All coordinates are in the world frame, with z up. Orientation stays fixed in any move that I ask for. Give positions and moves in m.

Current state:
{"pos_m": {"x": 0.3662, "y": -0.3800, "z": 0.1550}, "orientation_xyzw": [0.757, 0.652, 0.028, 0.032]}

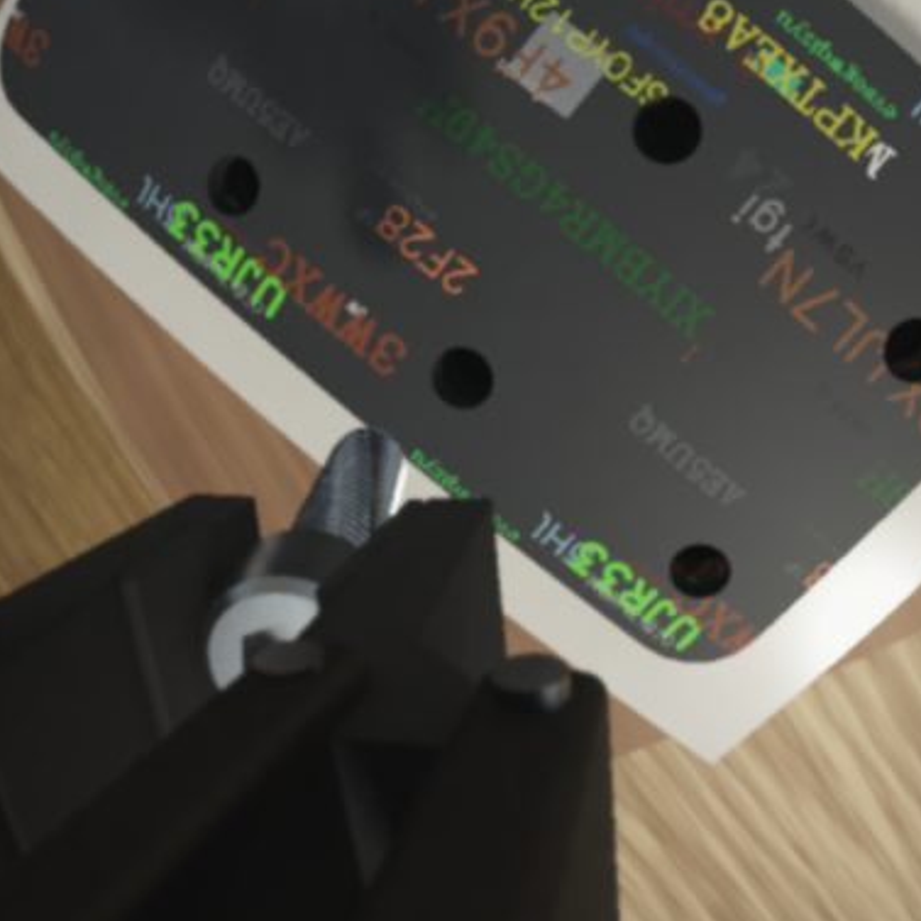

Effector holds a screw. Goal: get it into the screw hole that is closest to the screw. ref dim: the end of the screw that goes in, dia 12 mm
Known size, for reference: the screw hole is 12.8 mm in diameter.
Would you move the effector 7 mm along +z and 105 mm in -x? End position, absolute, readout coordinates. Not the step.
{"x": 0.2612, "y": -0.3800, "z": 0.1620}
